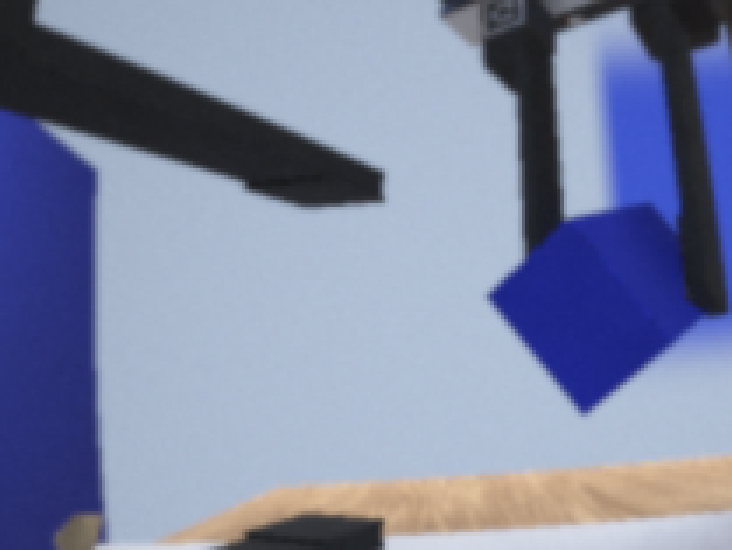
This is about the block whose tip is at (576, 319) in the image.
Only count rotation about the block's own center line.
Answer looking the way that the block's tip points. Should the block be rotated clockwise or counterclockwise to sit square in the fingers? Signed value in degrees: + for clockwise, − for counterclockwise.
-26
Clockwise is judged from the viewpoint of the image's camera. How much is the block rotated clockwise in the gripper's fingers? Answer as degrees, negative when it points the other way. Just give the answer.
-26
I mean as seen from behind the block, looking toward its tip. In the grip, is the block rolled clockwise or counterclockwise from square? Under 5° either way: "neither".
clockwise
